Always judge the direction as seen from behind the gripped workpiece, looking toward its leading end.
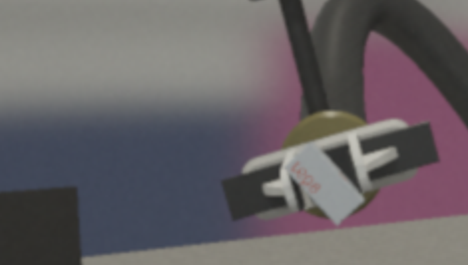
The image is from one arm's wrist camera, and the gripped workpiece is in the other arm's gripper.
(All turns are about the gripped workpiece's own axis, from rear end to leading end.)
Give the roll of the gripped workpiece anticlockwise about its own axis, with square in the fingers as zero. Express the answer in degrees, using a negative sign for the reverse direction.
-27
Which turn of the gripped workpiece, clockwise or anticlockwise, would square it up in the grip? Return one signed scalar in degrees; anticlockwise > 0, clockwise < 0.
27
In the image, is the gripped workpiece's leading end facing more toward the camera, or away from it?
Toward
